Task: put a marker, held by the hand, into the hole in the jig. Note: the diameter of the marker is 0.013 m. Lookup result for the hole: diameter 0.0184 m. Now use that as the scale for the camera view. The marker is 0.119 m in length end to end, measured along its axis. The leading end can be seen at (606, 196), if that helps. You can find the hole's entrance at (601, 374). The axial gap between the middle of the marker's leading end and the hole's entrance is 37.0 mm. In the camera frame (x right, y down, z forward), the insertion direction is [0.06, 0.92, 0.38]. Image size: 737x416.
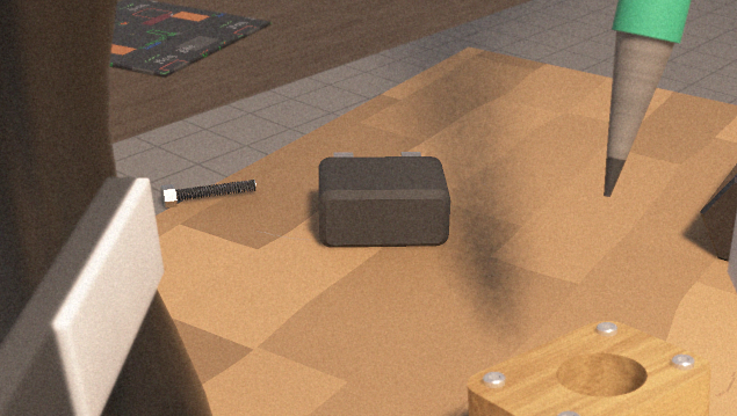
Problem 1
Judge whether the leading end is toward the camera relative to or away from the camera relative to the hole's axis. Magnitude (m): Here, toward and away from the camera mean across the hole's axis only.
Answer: 0.0034 m away
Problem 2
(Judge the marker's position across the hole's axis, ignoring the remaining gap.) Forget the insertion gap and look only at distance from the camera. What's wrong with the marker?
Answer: Too far from the camera.
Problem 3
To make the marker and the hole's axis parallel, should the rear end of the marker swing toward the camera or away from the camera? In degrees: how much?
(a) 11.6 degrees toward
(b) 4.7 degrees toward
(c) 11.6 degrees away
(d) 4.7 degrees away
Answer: a
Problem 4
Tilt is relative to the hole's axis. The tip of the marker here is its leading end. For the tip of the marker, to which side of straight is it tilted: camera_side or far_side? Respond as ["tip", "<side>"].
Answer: ["tip", "camera_side"]
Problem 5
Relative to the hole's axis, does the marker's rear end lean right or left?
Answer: Right
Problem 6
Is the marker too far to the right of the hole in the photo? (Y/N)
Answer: Y
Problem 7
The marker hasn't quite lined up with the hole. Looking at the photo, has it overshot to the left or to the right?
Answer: It has overshot to the right.
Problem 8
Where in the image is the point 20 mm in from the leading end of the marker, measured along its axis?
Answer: (631, 93)
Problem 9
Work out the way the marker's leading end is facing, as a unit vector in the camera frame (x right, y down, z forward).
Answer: [-0.20, 0.96, 0.22]
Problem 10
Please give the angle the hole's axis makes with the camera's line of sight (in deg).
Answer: 61.1
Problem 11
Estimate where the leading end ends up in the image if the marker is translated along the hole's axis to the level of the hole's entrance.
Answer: (606, 366)
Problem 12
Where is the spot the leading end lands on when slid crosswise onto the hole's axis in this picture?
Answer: (601, 202)
